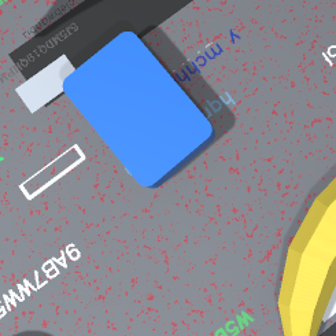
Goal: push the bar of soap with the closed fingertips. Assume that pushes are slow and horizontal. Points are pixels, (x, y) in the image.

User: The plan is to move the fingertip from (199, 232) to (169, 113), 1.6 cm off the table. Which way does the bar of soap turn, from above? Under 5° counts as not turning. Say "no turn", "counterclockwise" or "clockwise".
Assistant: counterclockwise

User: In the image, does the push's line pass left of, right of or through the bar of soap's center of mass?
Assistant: Right of it

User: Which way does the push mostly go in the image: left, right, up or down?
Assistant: up
